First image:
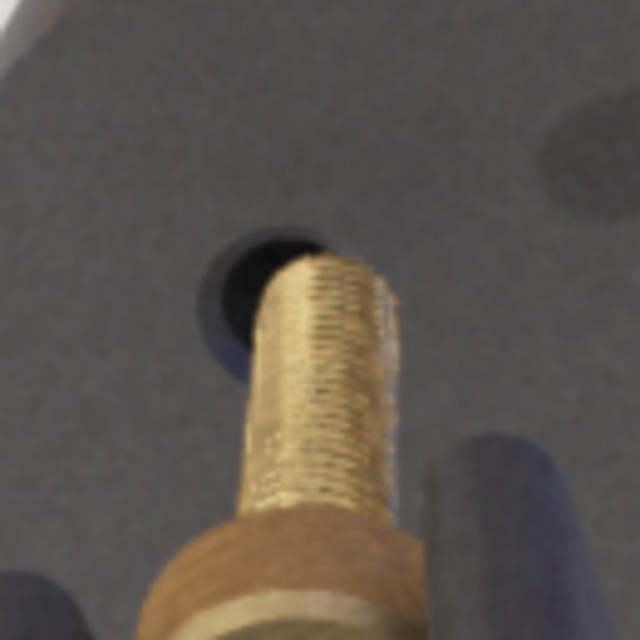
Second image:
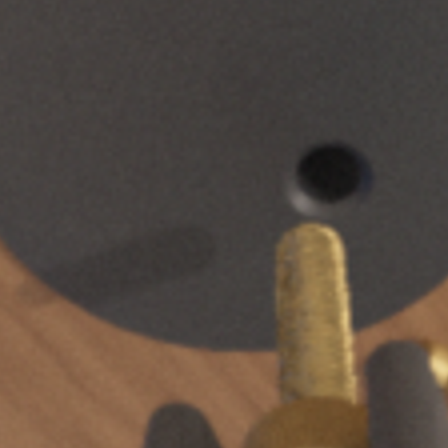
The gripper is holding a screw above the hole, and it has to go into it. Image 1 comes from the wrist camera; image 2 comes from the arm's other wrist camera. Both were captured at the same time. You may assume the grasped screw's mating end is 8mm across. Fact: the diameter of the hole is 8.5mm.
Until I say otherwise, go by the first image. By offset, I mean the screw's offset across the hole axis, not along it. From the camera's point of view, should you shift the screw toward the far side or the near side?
The far side
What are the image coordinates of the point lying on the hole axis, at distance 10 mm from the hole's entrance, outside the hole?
(282, 383)
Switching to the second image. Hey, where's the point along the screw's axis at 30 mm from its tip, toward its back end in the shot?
(317, 414)
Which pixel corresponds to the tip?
(309, 250)
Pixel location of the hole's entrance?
(328, 180)
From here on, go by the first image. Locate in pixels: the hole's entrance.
(289, 311)
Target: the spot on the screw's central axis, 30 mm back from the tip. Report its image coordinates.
(312, 586)
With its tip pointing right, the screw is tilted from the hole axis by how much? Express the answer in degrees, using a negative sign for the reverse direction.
0
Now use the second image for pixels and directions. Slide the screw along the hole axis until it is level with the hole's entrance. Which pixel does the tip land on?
(307, 209)
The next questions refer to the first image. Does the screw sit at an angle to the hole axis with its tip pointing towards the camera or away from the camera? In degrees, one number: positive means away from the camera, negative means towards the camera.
0
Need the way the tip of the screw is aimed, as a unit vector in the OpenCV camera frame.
[0.03, -0.46, 0.89]
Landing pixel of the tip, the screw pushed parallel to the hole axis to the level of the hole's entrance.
(333, 248)
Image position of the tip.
(329, 315)
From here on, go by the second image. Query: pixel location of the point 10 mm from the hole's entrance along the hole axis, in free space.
(332, 222)
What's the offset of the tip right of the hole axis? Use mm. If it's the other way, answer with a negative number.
-2.9
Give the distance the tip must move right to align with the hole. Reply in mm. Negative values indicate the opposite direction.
2.9
